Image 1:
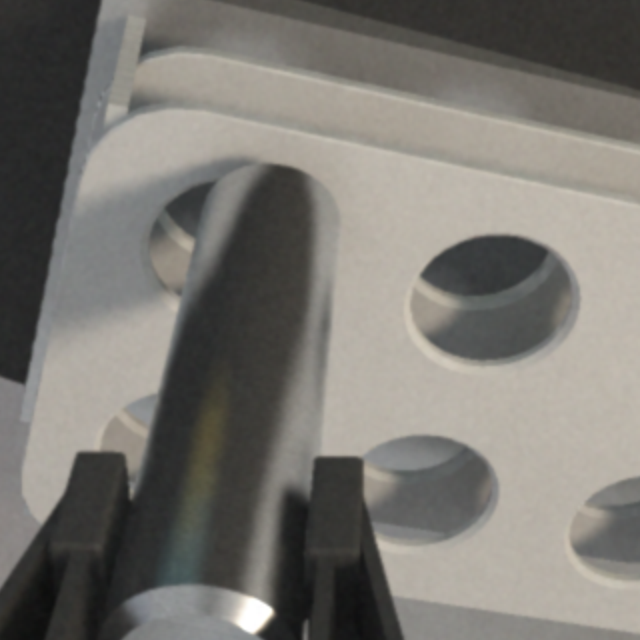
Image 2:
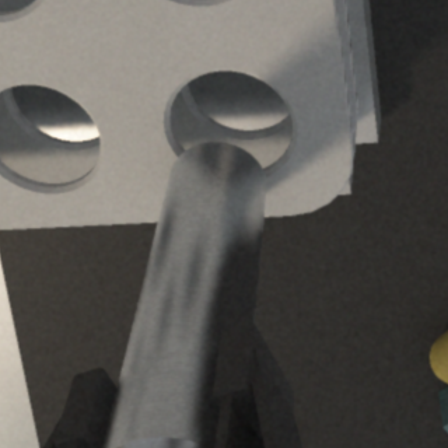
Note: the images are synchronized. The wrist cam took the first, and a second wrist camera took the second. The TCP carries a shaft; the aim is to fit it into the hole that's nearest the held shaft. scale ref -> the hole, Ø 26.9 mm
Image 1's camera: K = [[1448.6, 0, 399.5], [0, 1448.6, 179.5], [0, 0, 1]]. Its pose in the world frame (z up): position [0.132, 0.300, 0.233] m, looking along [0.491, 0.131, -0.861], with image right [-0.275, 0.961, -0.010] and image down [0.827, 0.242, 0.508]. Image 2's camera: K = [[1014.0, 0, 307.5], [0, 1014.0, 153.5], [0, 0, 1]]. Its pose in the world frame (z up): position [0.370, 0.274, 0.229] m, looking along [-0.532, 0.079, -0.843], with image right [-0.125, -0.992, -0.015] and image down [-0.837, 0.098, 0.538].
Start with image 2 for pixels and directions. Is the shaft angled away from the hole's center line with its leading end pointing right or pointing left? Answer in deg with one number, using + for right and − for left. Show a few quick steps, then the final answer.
Leading end at (218, 178)
50 mm back along its center line: (193, 332)
If it were straight, that would be at (173, 337)
The difference has a component of 17.7 px right
At about 5.66 px/mm, that's 17.7 / 5.66 = 3.1 mm
Its tail end leans asin(3.1 / 50) = 4° that way, so its leading end points left
=> -4
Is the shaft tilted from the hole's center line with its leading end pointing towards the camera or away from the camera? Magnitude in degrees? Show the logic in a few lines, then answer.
If it were straight, the shaft would be seen about 36° from end-on
It's seen about 33° from end-on
Its tail end leans 36 - 33 = 3° towards the camera, so its leading end points away from the camera
=> Away, 3°
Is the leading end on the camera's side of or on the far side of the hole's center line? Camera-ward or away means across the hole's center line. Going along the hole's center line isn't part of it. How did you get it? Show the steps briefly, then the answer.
Image 2: leading end at (218, 178), hole at (230, 128)
Image 1: leading end at (272, 216), hole at (233, 255)
Let g be the gap along the axis, d the offset away from image 2's camera, and s the offset to the right in image 2
s ≈ 0.7 mm
In image 2 it looks 11.3 mm out along the axis: 0.54 g + 0.84 d = 11.3
In image 1 it looks -6.4 mm out along the axis: 0.57 g - 0.69 d - 0.45 s = -6.4
Solving: g = 3.2 mm, d = 11.4 mm
=> Far side
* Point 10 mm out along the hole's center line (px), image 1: (231, 292)
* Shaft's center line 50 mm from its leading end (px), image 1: (236, 436)
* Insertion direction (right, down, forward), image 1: [-0.06, -0.52, 0.85]
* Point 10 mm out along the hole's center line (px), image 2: (222, 153)
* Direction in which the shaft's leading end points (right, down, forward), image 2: [0.02, -0.52, 0.85]
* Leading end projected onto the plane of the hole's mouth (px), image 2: (221, 170)
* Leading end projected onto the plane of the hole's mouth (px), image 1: (273, 204)
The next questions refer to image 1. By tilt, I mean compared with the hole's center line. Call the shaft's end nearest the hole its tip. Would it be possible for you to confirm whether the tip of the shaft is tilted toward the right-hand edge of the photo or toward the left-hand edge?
It is tilted toward the right-hand edge.
